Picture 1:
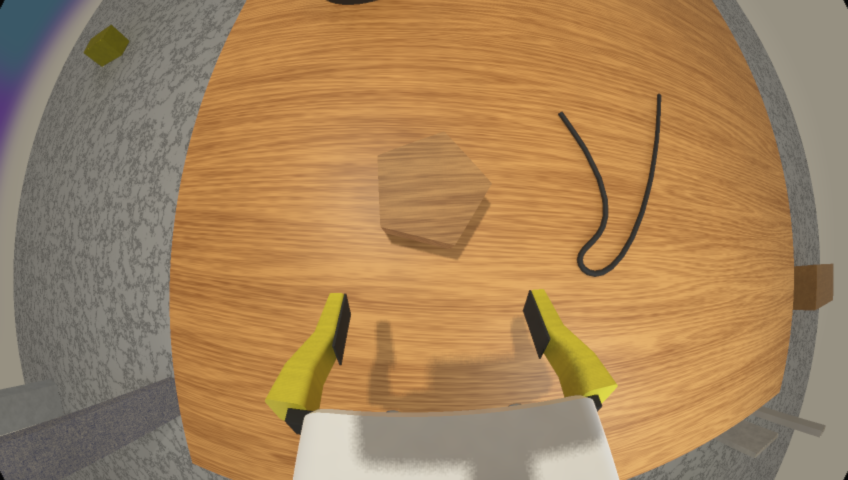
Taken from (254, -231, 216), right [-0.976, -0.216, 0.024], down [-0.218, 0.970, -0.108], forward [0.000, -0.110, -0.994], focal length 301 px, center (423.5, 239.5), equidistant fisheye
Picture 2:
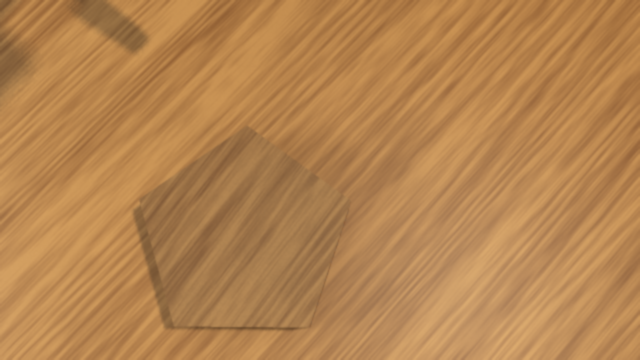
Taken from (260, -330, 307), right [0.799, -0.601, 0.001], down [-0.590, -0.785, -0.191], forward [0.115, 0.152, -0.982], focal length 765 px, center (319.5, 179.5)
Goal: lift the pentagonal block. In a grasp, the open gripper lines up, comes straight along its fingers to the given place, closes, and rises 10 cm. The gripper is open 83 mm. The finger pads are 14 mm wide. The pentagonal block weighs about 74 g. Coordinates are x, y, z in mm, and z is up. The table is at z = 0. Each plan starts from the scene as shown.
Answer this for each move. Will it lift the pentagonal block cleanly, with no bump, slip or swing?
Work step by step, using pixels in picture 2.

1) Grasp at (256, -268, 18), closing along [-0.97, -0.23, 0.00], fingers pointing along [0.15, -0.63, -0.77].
Open fingertips: (142, 287) and (285, 123)
Their height above the table: 18 mm
Way in: clear.
The fingers overlap it by 23 mm from their tips.
Width at the pads: 62 mm
Once gripped, the pads press on it about 20° from head-on.
Weight: about 74 g
Center of mass: (248, 239)
The pads can hold that.
Answer: Yes

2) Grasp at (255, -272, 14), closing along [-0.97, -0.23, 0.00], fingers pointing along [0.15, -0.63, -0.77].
Open fingertips: (148, 296) and (290, 134)
Their height above the table: 14 mm
Way in: clear.
The fingers overlap it by 28 mm from their tips.
Width at the pads: 65 mm
Once gripped, the pads press on it about 20° from head-on.
Weight: about 74 g
Center of mass: (248, 239)
The pads can hold that.
Answer: Yes
